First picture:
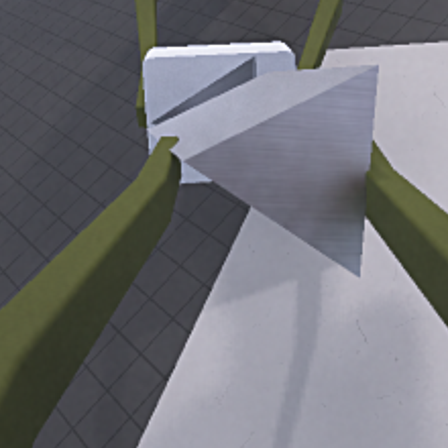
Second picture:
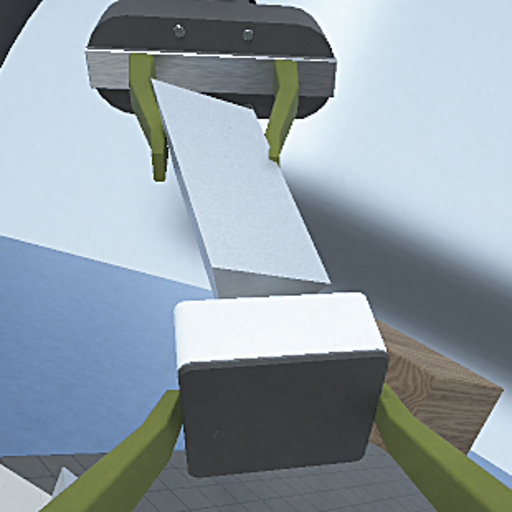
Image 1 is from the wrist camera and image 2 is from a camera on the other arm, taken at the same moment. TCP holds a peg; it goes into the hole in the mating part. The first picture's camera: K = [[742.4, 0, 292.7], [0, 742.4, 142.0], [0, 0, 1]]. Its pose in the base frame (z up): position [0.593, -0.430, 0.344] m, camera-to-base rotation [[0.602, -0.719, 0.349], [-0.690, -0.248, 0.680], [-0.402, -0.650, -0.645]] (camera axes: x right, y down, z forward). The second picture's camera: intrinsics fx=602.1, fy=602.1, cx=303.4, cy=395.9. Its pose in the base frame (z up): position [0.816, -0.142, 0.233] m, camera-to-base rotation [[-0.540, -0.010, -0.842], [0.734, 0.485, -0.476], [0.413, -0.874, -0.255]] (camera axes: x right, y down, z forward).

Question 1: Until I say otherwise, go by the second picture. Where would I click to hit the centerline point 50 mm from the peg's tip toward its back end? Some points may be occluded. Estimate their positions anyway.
(221, 198)

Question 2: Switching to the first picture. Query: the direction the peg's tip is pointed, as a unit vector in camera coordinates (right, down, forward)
[-0.26, -0.08, 0.96]

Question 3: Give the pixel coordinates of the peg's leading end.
(224, 135)

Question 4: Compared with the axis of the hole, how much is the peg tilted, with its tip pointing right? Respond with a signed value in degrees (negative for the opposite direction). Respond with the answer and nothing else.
-8

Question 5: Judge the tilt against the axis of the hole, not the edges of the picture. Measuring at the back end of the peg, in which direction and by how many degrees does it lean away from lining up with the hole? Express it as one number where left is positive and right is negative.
-8°

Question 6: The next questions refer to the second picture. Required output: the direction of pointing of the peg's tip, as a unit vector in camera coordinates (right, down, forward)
[0.31, 0.82, -0.48]

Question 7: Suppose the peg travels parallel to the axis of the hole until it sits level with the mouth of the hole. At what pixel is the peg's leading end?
(270, 356)

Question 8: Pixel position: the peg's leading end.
(259, 302)

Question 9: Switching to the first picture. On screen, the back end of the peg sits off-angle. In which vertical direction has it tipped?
Up

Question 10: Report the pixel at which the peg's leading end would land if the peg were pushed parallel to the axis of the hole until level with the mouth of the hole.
(222, 118)

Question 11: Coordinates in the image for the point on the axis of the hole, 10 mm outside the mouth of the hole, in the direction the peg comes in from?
(223, 125)

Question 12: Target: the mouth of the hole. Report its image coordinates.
(222, 118)

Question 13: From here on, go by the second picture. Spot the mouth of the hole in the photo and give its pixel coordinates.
(269, 357)

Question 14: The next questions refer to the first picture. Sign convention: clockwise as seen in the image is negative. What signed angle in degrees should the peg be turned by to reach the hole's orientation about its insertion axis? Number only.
9

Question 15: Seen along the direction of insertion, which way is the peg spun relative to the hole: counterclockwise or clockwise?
It's spun clockwise.

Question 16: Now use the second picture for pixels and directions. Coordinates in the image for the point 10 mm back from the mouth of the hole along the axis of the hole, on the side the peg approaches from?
(264, 334)

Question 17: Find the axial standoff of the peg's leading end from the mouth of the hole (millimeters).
25 mm
